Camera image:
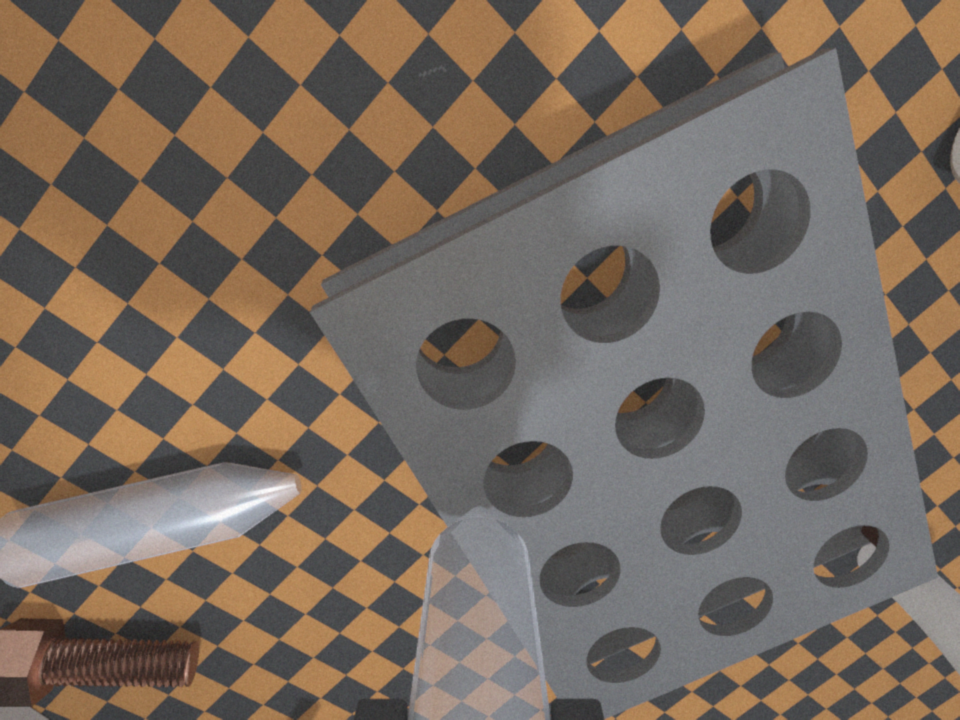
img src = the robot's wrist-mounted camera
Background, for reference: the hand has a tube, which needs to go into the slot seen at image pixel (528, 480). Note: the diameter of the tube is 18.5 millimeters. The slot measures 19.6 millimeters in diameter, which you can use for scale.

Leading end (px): (479, 516)
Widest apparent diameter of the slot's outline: 91 px
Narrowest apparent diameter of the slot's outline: 74 px
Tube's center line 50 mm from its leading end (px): (479, 705)
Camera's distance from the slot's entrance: 13.9 cm
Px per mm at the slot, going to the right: 4.6
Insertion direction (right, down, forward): [-0.11, -0.40, 0.91]
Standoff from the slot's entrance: 5 mm
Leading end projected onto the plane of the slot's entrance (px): (476, 502)
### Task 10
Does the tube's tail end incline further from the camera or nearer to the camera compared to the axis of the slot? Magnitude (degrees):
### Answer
Nearer, 10°
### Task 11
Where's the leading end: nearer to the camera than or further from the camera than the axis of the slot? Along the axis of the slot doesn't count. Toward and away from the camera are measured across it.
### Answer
Further
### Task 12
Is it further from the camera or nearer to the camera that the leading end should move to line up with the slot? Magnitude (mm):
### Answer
Nearer, 2 mm
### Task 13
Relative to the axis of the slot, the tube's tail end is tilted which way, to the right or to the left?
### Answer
Left
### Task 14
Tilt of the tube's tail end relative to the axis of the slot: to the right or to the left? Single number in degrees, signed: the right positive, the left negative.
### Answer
-4
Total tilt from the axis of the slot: 11°
